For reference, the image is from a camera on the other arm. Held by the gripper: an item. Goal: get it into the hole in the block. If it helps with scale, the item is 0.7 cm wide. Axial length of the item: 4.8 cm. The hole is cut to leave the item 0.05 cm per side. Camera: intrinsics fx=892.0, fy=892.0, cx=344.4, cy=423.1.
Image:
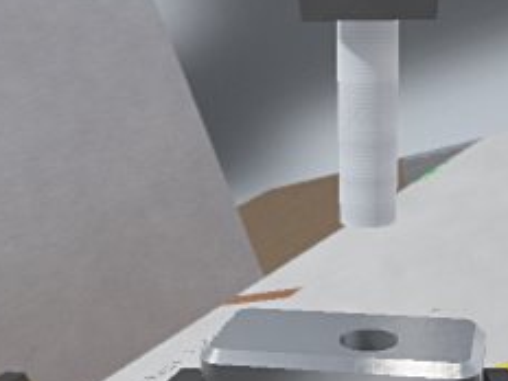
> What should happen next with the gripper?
It's lined up and straight, so guide it straight in.
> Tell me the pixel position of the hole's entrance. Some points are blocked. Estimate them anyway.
[369, 339]
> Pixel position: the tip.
[368, 220]
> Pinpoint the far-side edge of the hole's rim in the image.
[369, 329]
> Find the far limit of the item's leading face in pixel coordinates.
[368, 213]
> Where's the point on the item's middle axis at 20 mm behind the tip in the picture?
[367, 46]
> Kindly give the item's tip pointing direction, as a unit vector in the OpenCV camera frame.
[0.02, 0.89, 0.46]
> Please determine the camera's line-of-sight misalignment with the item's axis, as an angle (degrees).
76°
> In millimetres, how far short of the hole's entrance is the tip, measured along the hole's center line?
15.9 mm
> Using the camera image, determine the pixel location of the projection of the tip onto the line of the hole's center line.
[369, 220]
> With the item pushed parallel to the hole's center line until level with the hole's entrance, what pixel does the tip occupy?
[368, 339]
